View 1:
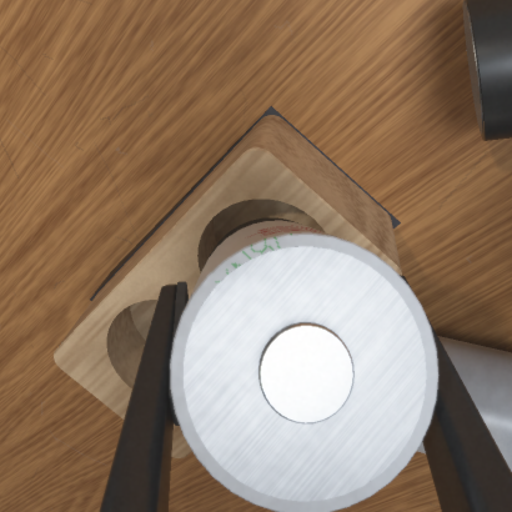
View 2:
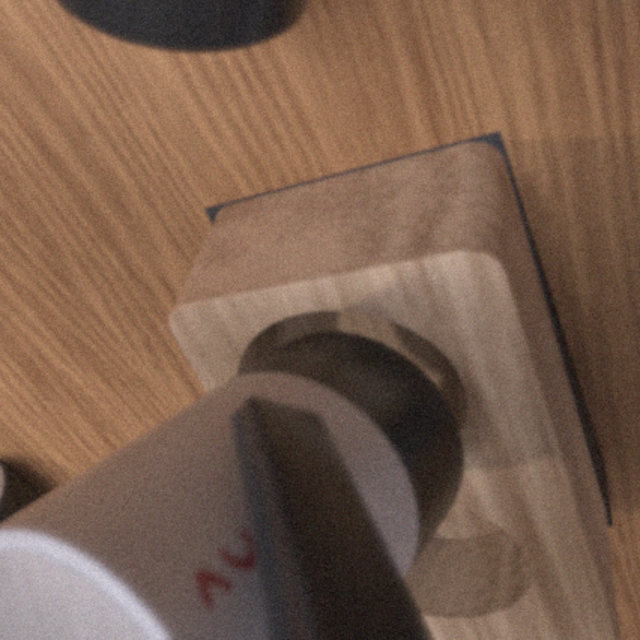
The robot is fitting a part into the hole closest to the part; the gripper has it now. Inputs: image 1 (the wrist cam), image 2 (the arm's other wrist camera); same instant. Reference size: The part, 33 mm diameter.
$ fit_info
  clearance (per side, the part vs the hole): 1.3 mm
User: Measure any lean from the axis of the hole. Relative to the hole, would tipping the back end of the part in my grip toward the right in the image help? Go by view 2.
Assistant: Yes

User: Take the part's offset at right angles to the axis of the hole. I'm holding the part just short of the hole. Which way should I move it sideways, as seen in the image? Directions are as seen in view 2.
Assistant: Left.

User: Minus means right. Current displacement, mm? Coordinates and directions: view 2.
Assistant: -1 mm

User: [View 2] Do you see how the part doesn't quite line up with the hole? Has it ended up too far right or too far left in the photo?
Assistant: It's ended up too far right.

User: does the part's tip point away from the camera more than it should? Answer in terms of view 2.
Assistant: yes

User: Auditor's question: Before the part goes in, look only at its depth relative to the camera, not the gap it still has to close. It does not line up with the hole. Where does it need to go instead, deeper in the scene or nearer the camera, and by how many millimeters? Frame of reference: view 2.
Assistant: Deeper in the scene, 2 mm

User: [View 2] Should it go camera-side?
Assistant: No.
